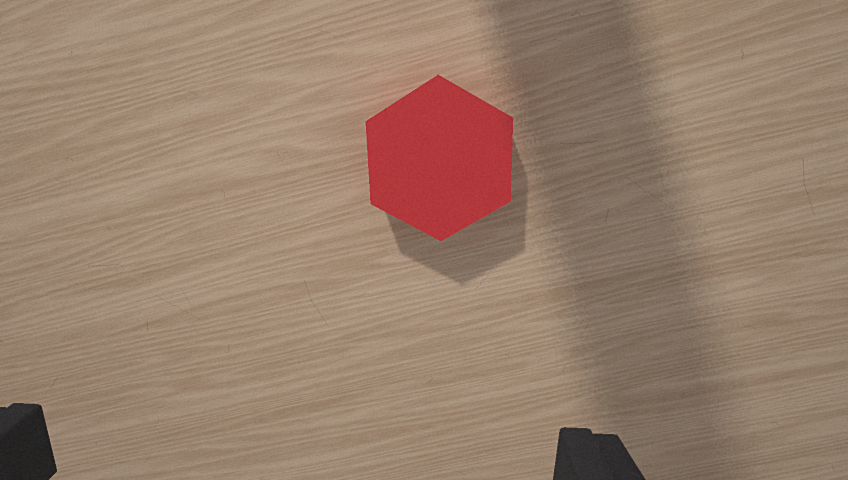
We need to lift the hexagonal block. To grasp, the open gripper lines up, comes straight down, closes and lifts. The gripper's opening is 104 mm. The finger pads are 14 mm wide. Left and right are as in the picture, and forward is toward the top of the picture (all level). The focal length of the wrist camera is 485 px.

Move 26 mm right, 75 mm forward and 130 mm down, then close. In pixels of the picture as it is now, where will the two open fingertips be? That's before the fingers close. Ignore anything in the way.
(309, 73) and (560, 81)

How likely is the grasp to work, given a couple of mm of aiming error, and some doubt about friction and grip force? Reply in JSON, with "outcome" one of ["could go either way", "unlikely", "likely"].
{"outcome": "unlikely"}

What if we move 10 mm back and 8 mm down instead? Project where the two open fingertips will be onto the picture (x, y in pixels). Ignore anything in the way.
(89, 451) and (542, 472)

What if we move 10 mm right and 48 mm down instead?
(203, 329) and (550, 343)

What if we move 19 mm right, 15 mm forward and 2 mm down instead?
(131, 373) and (653, 395)
